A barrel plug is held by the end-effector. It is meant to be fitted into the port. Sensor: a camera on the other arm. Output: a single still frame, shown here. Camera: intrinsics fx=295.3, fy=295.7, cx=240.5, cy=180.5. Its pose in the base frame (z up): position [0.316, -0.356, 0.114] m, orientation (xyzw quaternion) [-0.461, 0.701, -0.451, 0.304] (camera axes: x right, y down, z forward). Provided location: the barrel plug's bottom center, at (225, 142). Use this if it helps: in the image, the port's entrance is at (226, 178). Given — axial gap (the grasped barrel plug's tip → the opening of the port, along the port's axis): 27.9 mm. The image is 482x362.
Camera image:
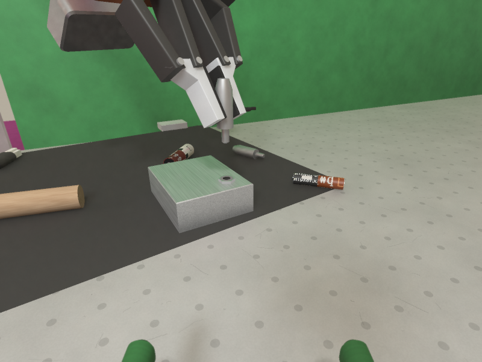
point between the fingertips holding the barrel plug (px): (225, 120)
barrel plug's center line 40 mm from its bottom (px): (223, 84)
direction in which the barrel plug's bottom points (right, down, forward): [0.01, 0.91, 0.41]
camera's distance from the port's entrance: 22.3 cm
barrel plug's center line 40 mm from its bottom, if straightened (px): (223, 84)
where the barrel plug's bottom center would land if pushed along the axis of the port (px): (226, 178)

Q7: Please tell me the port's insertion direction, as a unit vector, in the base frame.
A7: [0.00, 0.00, -1.00]

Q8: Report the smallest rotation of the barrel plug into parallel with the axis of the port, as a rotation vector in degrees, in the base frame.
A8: [0, 0, 0]

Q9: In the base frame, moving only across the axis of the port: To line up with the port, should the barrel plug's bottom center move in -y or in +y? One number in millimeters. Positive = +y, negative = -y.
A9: 0.1

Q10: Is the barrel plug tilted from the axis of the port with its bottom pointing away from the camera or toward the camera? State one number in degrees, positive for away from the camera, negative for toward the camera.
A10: 0
